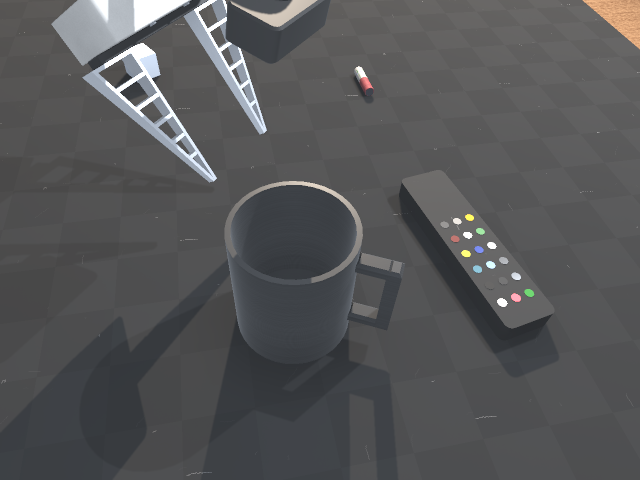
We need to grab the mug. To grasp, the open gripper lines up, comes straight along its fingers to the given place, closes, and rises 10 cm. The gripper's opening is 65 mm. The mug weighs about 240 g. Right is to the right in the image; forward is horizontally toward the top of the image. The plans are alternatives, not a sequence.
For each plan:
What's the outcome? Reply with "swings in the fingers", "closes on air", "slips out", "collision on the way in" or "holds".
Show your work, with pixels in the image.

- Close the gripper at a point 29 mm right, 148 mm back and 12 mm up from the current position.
Open fingertips: (227, 346) and (289, 266)
Their height above the table: 63 mm
Way in: clear.
The fingers overlap it by 39 mm from their tips.
Width at the pads: 11 mm
Once gripped, the pads press on it about 15° from head-on.
Weight: about 240 g
Center of mass: (302, 283)
The pads can hold that.
Answer: holds

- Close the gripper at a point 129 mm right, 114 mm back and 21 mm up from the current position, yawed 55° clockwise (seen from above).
Open fingertips: (373, 257) and (473, 251)
Their height above the table: 72 mm
Way in: a finger hits the mug at (356, 211).
Answer: collision on the way in

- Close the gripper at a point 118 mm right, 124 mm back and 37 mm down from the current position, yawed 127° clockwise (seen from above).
Open fingertips: (371, 281) and (416, 354)
Their height above the table: 14 mm
Way in: clear.
Between the pads: nothing. They close 5 mm to the side of it.
Answer: closes on air

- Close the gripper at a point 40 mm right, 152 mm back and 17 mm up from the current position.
Open fingertips: (247, 349) and (307, 267)
Their height above the table: 68 mm
Way in: clear.
The fingers overlap it by 34 mm from their tips.
Width at the pads: 5 mm
Once gripped, the pads press on it about 5° from head-on.
Weight: about 240 g
Center of mass: (302, 283)
The pads can hold that.
Answer: holds

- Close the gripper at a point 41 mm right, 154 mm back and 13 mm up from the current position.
Open fingertips: (248, 355) and (307, 273)
Their height above the table: 65 mm
Way in: clear.
The fingers overlap it by 37 mm from their tips.
Width at the pads: 6 mm
Once gripped, the pads press on it about 15° from head-on.
Weight: about 240 g
Center of mass: (302, 283)
The pads can hold that.
Answer: holds

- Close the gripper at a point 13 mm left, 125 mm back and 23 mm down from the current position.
Open fingertips: (171, 338) and (231, 268)
Their height above the table: 28 mm
Way in: clear.
Between the pads: nothing. They close 7 mm to the side of it.
Answer: closes on air

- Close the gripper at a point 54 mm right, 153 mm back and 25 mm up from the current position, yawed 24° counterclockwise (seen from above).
Open fingertips: (296, 350) and (309, 254)
Their height above the table: 76 mm
Way in: clear.
The fingers overlap it by 22 mm from their tips.
Width at the pads: 5 mm
Once gripped, the pads press on it head-on.
Weight: about 240 g
Center of mass: (302, 283)
The pads can hold that.
Answer: holds

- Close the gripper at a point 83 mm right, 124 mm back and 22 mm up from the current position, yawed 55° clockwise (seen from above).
Open fingertips: (299, 267) and (403, 261)
Their height above the table: 73 mm
Way in: clear.
The fingers overlap it by 27 mm from their tips.
Width at the pads: 5 mm
Once gripped, the pads press on it about 5° from head-on.
Weight: about 240 g
Center of mass: (302, 283)
The pads can hold that.
Answer: holds
